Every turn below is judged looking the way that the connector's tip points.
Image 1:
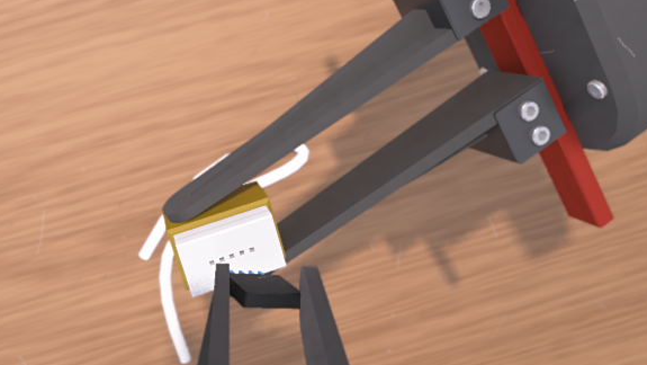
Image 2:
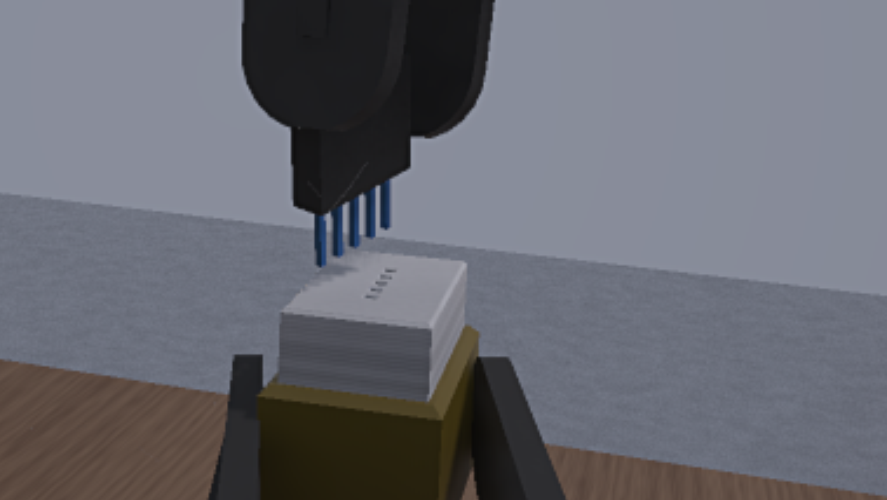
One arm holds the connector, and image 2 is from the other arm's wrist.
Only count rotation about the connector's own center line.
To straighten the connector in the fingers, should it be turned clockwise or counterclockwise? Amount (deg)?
counterclockwise, 8°
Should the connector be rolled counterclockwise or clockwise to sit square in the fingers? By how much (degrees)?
counterclockwise, 8°
